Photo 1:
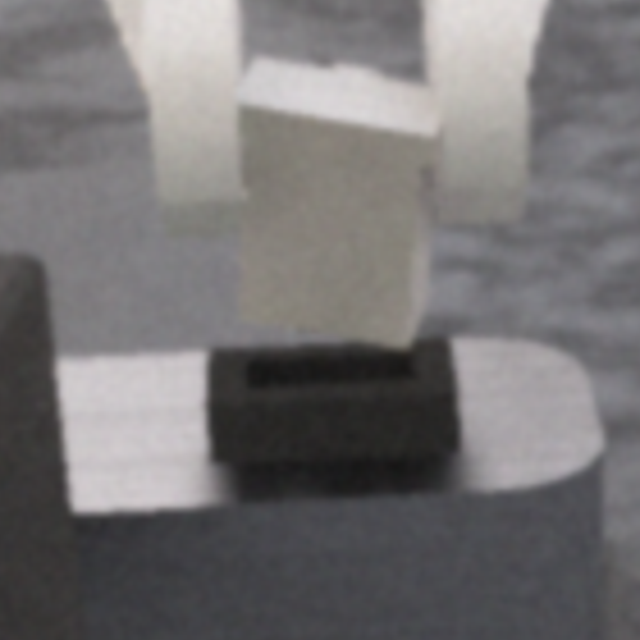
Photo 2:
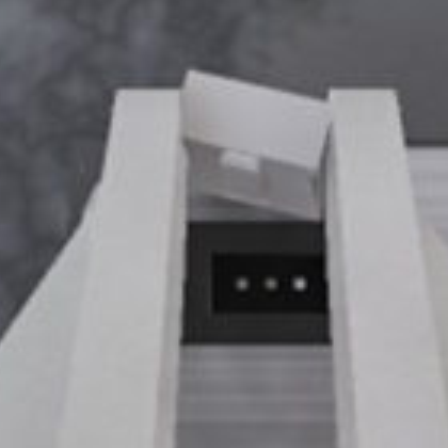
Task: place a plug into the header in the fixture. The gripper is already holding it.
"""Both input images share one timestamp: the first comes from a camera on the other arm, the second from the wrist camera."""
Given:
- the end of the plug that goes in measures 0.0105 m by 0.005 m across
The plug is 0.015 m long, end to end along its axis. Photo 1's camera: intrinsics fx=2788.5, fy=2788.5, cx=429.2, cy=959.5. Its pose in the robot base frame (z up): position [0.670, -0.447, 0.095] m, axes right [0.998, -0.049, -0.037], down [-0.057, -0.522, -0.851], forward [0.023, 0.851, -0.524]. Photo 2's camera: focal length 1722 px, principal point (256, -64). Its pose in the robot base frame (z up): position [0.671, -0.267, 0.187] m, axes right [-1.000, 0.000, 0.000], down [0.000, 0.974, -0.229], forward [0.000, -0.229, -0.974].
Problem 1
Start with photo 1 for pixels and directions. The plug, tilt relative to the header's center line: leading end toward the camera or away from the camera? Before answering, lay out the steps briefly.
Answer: If it were straight, the plug would be seen about 71° from end-on
It's seen about 58° from end-on
Its back end leans 71 - 58 = 13° toward the camera, so its leading end points away from the camera
So: Away

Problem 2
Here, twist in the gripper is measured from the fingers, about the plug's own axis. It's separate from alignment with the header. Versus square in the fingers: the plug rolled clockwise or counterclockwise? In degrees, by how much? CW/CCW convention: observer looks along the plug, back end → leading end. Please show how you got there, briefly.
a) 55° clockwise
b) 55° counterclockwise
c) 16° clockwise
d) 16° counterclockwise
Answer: Across its leading end, its midline runs from (250, 301) to (416, 331)
Square in the fingers, that would run from (247, 314) to (418, 318)
So it's rolled about 16° clockwise
So: c

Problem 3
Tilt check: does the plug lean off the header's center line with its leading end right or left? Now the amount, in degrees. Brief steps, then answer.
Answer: Leading end at (333, 316)
10 mm back along its center line: (340, 168)
If it were straight, that would be at (324, 152)
The difference has a component of 15.4 px right
At about 16.95 px/mm, that's 15.4 / 16.95 = 0.9 mm
Its back end leans asin(0.9 / 10) = 5° that way, so its leading end points left
So: 5° left

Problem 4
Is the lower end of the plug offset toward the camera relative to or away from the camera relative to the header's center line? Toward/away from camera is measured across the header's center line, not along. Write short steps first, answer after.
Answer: Leading end at (333, 316), header at (330, 369)
Gap along the axis ≈ 6.4 mm
Pushed straight in, it lands at (338, 416)
Its miss has a component of 46.5 px toward the camera
Scale that way ≈ 5.49 px/mm
Offset = 46.5 / 5.49 = 8.5 mm
So: Toward

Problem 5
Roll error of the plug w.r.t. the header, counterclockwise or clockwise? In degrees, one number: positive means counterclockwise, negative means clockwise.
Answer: -15

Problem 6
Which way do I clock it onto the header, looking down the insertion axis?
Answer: Counterclockwise
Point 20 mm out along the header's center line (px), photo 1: (312, 55)
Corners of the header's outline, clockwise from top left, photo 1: (247, 360), (412, 351), (415, 379), (246, 388)
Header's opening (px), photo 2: (271, 282)
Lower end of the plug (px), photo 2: (267, 179)
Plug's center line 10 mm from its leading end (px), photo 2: (257, 139)
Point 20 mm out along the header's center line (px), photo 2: (273, 274)
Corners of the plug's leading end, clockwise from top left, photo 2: (217, 138), (334, 166), (319, 221), (200, 192)
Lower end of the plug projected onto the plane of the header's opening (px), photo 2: (267, 186)

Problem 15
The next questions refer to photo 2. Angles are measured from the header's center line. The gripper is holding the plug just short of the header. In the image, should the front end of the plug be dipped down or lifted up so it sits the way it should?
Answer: up

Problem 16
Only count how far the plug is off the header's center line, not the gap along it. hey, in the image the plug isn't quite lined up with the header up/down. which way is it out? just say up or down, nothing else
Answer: up

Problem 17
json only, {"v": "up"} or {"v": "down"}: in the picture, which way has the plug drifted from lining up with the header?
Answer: {"v": "up"}
